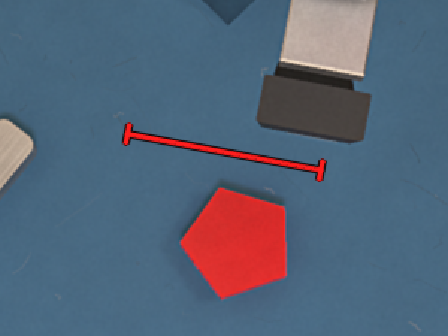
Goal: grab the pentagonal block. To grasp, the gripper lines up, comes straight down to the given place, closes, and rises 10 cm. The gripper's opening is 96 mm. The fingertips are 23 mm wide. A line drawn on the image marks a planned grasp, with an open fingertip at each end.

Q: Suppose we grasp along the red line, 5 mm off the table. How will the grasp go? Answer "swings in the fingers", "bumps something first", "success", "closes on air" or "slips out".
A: closes on air
